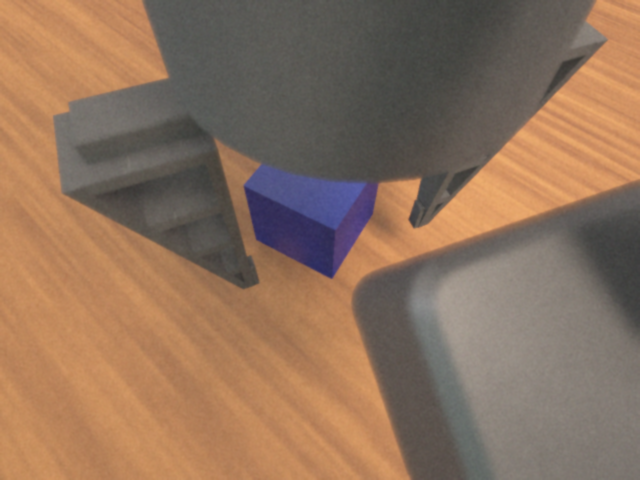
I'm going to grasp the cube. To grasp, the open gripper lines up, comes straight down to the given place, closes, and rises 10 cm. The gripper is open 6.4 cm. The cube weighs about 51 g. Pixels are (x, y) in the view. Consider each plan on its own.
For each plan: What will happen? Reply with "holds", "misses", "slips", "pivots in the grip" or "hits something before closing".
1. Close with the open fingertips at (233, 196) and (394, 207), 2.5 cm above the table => holds
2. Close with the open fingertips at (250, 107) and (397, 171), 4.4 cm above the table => misses
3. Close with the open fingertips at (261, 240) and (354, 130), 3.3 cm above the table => holds
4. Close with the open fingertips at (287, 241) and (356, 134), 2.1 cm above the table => holds
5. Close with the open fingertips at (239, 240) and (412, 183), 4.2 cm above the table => misses
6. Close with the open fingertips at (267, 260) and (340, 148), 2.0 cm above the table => holds
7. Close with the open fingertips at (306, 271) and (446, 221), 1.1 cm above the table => slips
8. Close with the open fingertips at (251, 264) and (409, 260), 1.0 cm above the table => slips
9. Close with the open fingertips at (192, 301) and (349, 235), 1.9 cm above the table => hits something before closing
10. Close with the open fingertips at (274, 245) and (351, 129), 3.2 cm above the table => holds
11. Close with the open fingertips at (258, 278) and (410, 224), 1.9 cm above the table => slips
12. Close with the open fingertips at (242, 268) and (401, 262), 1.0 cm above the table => slips
